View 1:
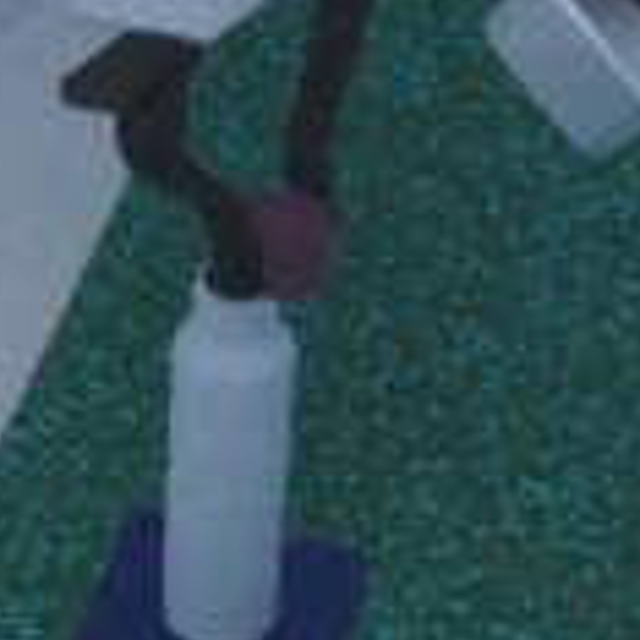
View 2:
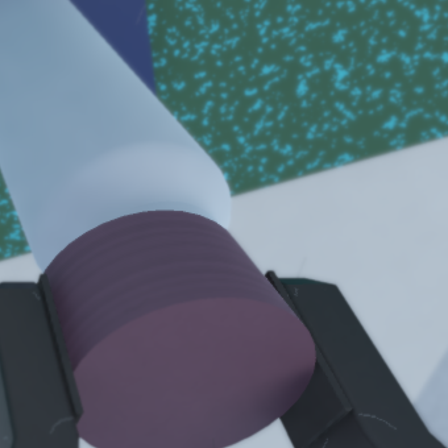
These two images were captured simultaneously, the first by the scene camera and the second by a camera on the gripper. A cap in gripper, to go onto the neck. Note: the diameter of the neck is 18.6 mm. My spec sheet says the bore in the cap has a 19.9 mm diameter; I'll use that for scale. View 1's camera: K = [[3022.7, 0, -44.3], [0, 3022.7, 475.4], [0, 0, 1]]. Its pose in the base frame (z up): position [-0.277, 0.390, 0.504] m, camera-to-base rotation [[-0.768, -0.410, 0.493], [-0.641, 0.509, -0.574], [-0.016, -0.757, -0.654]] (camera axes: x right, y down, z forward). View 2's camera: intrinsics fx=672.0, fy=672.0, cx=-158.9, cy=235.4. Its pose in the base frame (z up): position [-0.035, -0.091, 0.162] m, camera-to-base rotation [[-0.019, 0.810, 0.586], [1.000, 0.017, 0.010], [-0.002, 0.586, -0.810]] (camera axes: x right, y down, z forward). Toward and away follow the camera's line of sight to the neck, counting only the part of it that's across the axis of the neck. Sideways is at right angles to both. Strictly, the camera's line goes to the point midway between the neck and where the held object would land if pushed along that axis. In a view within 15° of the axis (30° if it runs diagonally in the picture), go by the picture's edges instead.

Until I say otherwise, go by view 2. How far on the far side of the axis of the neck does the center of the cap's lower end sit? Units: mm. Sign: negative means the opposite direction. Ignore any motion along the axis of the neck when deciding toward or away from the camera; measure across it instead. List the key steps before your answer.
View 2: leading end at (135, 293), neck at (186, 324)
View 1: leading end at (274, 269), neck at (237, 277)
Let g be the gap along the axis, d the offset away from view 2's camera, and s the offset to the right in view 2
s ≈ -3.1 mm
In view 2 it looks -5.2 mm out along the axis: 0.76 g + 0.65 d + 0.01 s = -5.2
In view 1 it looks 8.0 mm across the axis (right is positive): -1.0 d + 0.04 s = 8.0
Solving: g = 0.1 mm, d = -8.1 mm
Answer: -8.1
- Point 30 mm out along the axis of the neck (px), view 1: (244, 163)
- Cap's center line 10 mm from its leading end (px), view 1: (277, 232)
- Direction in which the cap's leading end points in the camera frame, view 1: [0.02, 0.76, 0.65]
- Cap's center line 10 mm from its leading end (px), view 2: (170, 359)
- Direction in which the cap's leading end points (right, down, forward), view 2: [0.00, -0.59, 0.81]
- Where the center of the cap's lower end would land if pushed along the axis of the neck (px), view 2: (135, 292)
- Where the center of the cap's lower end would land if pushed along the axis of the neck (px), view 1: (274, 269)
